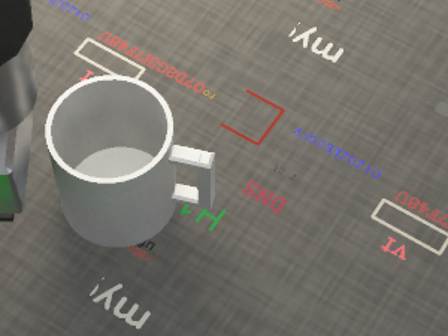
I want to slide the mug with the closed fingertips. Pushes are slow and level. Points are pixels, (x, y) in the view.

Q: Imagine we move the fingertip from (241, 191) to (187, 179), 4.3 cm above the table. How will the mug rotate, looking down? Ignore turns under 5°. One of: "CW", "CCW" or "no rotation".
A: no rotation
